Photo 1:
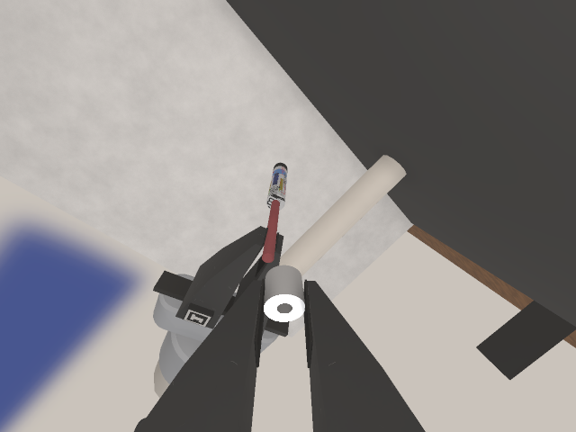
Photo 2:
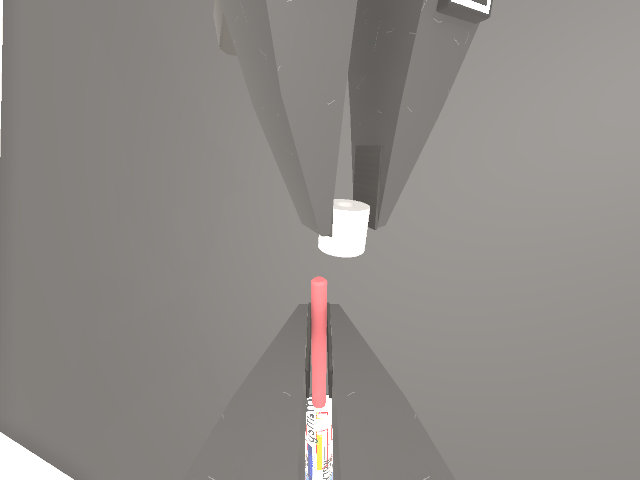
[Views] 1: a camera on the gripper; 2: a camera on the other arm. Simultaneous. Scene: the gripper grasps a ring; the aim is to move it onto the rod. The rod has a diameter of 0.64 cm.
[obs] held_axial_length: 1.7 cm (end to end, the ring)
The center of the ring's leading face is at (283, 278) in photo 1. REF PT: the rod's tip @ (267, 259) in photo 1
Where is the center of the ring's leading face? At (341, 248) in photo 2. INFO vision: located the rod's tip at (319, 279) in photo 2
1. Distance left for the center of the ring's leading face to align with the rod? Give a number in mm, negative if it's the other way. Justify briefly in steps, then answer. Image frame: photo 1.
Leading end at (283, 278), rod at (267, 259)
Gap along the axis ≈ 12.0 mm
Pushed straight on, it lands at (284, 261)
Its miss has a component of 16.8 px right
Scale that way ≈ 1.91 px/mm
Offset = 16.8 / 1.91 = 8.8 mm
=> +8.8
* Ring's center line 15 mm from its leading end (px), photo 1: (284, 304)
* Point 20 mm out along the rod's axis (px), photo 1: (263, 288)
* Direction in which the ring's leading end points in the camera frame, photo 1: [-0.04, -0.50, 0.86]
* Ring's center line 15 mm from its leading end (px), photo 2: (345, 210)
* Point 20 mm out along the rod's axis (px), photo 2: (319, 230)
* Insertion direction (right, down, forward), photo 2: [0.00, 0.94, 0.33]
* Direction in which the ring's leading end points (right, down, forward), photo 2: [-0.07, 0.94, 0.33]
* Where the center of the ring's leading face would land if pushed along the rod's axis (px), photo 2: (340, 276)
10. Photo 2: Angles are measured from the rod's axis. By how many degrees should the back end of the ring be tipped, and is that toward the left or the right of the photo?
4°, toward the left.
